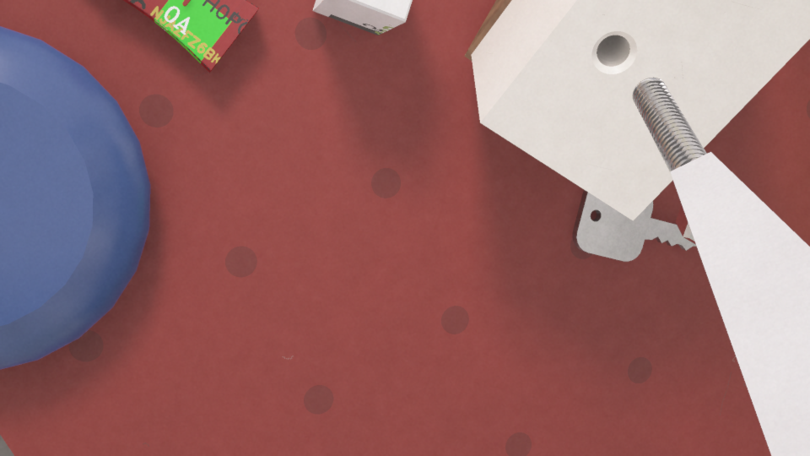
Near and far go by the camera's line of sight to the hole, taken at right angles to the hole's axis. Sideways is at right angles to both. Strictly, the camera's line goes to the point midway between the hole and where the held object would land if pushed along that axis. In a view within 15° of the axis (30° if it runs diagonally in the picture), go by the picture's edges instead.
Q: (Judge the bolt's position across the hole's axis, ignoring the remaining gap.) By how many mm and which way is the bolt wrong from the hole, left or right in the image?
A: 2 mm right
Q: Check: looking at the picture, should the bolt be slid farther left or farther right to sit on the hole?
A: Farther left
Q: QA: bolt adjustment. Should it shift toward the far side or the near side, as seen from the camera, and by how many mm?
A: Near side, 4 mm
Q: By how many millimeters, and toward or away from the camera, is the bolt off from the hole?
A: 4 mm away from the camera.
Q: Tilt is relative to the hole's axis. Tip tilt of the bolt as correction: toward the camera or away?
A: As correction, the tip should be tilted 8° away from the camera.
